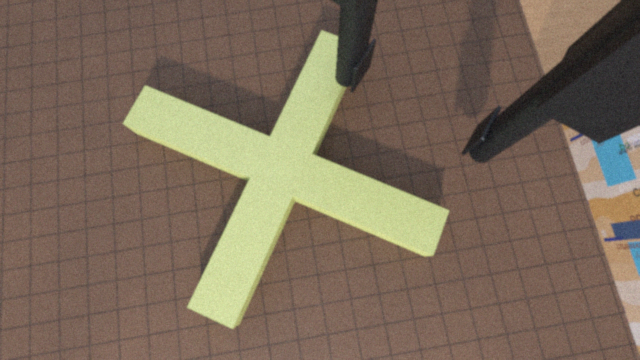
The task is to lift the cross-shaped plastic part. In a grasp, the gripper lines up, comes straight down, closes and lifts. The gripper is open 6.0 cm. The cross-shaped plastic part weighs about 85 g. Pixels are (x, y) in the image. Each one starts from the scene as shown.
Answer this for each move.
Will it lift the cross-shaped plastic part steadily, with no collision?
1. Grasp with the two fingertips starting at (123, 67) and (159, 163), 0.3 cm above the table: No.
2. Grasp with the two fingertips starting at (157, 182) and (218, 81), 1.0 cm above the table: Yes.
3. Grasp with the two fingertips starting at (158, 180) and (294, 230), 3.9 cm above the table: No.
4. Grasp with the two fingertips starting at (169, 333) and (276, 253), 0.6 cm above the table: No.
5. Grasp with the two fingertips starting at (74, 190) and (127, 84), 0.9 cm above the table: No.
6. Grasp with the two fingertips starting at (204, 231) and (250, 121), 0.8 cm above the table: Yes.
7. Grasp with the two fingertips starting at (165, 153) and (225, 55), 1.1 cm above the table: Yes.
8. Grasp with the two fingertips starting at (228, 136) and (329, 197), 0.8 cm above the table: No.
